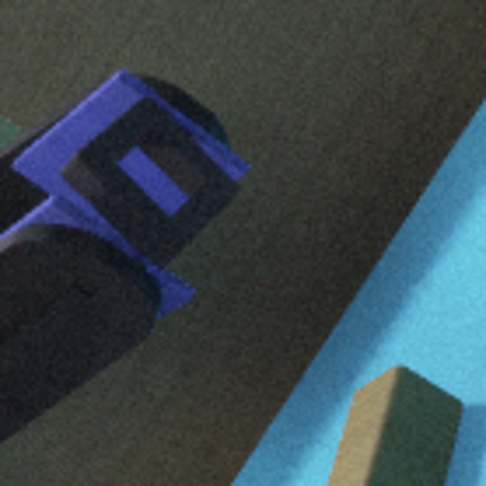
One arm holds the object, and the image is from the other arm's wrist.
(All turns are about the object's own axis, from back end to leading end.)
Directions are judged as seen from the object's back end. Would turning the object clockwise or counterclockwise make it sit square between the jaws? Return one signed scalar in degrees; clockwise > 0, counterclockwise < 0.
16.8
